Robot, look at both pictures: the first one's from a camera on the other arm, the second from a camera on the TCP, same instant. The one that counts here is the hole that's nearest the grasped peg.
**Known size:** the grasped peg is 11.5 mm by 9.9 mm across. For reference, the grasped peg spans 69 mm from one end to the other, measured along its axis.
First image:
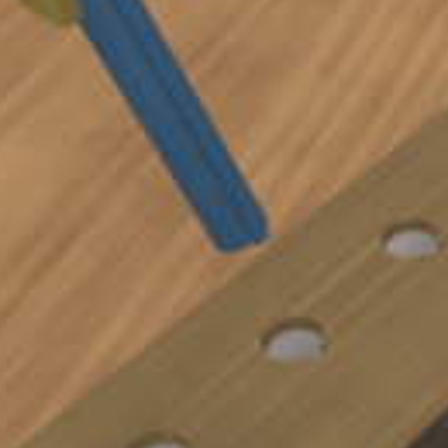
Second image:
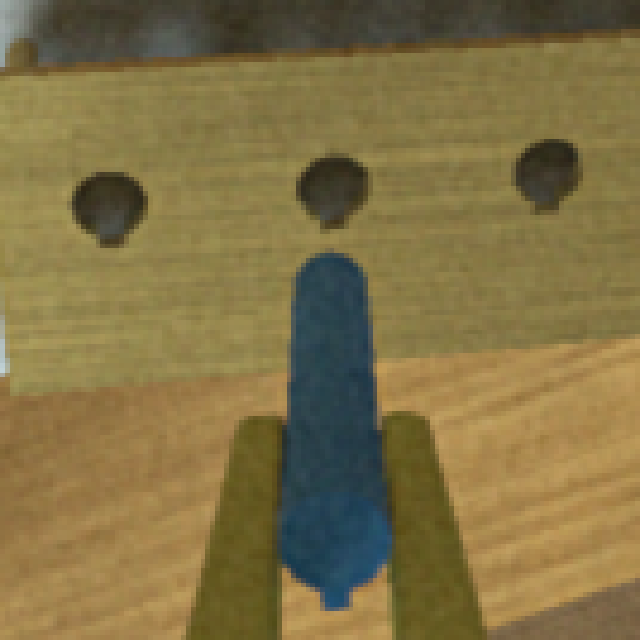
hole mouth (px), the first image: (292, 338)
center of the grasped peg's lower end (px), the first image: (241, 232)
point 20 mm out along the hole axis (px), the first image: (274, 259)
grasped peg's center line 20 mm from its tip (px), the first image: (187, 141)
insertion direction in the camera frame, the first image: [0.03, 0.75, 0.66]
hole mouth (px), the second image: (333, 188)
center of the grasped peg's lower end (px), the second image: (330, 287)
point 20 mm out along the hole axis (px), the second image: (354, 256)
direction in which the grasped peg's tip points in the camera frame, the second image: [-0.03, -0.22, 0.97]
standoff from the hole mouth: 29.3 mm
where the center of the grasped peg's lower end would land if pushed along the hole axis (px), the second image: (303, 184)
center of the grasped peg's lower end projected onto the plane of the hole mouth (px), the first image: (270, 351)

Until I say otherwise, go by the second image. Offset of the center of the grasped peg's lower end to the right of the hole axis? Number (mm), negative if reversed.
-4.2

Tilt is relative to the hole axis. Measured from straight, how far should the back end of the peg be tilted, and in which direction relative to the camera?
15°, away from the camera

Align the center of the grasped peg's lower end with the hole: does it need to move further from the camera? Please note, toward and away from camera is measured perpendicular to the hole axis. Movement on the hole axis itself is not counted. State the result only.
yes

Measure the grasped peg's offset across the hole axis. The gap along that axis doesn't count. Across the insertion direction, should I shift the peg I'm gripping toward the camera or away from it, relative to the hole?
I should shift it away from the camera.

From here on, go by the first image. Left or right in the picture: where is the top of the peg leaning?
Left

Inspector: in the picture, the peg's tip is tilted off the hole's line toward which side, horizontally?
Right
